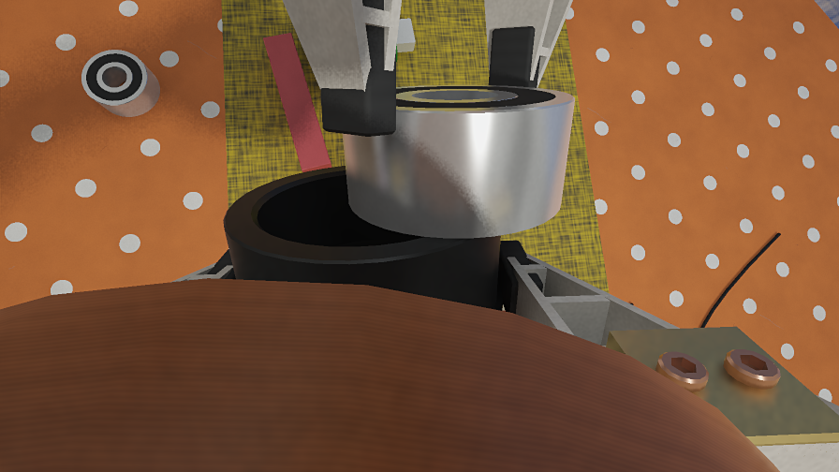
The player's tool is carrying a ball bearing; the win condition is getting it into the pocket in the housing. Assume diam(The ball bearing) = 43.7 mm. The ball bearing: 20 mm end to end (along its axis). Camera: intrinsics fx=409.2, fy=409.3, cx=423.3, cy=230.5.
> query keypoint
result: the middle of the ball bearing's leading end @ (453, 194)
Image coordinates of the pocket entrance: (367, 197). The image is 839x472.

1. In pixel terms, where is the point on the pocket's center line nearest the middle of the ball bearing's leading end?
(367, 197)
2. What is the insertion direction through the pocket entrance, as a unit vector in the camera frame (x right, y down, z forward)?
[0.01, 0.91, 0.41]
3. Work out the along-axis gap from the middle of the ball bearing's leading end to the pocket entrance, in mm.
0.2
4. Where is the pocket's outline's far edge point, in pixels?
(375, 169)
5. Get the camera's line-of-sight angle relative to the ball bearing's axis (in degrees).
70.8
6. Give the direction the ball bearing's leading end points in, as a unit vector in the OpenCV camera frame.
[0.01, 0.91, 0.41]
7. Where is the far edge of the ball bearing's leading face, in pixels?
(444, 166)
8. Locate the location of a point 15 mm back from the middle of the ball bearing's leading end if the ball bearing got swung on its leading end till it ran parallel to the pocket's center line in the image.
(454, 122)
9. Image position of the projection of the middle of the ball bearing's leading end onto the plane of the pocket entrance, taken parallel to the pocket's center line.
(453, 194)
